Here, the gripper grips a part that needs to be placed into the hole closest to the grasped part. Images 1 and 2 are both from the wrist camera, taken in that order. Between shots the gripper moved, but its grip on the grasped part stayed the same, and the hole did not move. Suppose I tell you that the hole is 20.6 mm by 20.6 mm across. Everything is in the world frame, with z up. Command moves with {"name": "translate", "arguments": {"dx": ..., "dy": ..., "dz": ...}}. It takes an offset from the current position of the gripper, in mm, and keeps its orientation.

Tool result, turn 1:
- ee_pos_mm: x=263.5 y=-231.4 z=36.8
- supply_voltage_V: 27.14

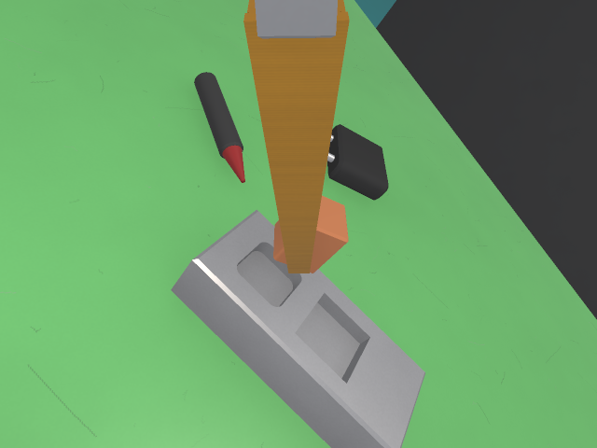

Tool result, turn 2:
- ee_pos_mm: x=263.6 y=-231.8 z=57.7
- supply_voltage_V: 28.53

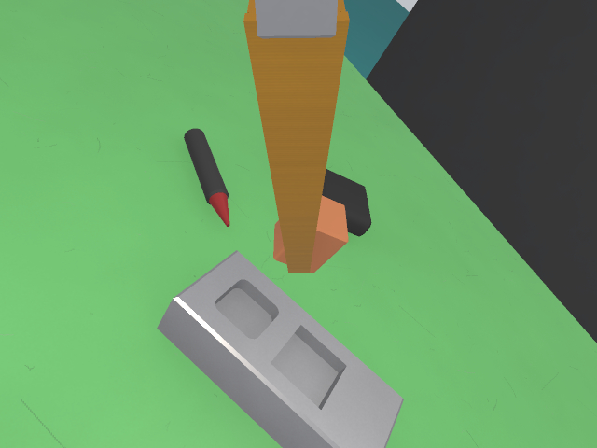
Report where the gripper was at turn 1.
x=263.5 y=-231.4 z=36.8

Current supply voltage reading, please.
28.53 V
